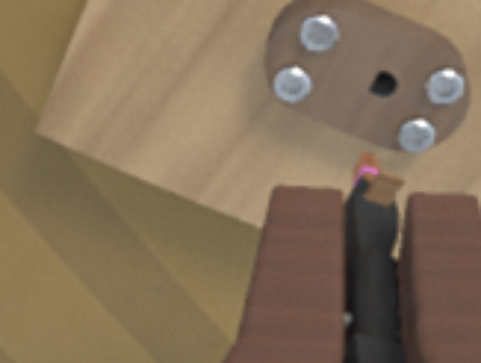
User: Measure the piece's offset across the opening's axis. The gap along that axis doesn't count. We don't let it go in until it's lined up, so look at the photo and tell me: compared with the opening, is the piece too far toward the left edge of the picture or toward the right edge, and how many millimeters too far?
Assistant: Toward the left edge, 2.6 mm
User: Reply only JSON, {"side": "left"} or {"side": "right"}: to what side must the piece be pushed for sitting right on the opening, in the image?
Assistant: {"side": "right"}
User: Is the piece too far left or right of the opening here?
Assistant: left
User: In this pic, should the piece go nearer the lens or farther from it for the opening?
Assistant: Farther
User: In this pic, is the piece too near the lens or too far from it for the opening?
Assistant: Too near
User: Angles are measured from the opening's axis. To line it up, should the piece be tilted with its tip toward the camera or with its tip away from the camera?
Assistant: Tilt it 5.7° with its tip away from the camera.
